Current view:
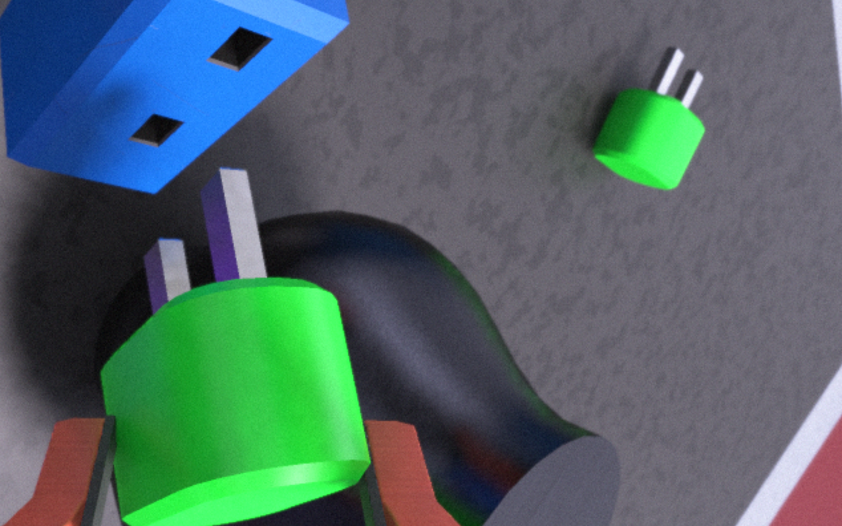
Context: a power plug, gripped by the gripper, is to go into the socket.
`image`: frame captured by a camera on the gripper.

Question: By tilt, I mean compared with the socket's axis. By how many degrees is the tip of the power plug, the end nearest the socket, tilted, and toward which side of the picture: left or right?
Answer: 3° to the left

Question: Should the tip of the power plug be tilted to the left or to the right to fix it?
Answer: The tip should be tilted to the right.

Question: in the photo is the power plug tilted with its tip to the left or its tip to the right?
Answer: left

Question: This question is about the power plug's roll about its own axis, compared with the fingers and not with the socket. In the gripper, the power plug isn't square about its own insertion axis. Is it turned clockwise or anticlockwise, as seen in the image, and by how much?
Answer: clockwise, 26°

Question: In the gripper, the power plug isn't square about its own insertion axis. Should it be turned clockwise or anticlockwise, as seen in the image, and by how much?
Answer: anticlockwise, 26°

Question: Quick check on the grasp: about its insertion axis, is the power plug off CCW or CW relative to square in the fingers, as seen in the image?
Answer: CW

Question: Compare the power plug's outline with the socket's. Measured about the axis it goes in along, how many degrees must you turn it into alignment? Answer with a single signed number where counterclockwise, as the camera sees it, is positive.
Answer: -10 degrees

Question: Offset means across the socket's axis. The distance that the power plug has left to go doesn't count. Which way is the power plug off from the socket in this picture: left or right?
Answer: left

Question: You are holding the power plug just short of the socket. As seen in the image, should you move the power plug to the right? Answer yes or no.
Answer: Yes

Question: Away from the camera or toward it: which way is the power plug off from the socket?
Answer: away

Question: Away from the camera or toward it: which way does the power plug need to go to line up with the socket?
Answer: toward

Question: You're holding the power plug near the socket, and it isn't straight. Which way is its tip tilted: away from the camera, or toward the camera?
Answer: toward

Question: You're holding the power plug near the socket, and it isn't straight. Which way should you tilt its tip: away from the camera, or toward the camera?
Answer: away

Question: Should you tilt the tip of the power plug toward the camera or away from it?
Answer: away
